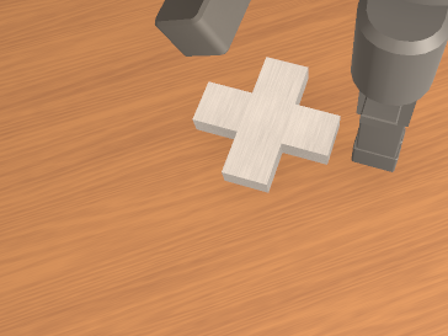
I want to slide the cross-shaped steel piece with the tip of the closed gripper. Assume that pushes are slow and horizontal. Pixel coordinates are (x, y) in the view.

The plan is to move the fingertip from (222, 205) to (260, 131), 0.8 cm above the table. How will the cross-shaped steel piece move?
It slides along with almost no turn.
